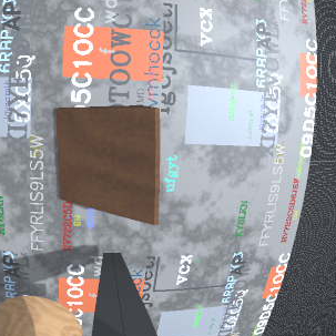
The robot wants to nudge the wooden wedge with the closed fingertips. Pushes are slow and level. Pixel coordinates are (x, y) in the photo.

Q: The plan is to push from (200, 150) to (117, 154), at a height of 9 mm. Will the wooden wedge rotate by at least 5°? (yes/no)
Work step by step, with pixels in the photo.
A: In the photo, it goes mostly left.
The center of mass is at (115, 157).
The push's line passes through the center of mass.
Pushing left, through the center of mass, slides it with almost no turn.
Answer: no
